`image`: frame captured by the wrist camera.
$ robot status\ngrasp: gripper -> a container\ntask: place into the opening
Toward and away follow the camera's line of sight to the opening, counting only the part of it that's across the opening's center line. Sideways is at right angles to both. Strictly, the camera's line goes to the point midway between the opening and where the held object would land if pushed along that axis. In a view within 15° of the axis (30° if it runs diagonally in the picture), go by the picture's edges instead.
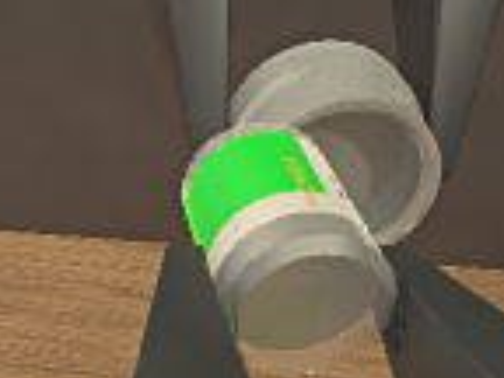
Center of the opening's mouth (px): (344, 186)
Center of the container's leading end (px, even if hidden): (251, 181)
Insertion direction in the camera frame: [-0.02, -0.57, 0.82]
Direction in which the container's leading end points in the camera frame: [-0.06, -0.55, 0.83]
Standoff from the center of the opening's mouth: 1 mm
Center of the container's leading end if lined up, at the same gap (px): (345, 188)
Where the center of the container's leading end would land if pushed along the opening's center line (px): (251, 179)
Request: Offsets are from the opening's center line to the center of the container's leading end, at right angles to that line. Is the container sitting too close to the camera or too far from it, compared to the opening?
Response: Too close
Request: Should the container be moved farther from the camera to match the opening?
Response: Yes
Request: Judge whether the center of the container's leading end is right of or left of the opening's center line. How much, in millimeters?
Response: Left, 15 mm
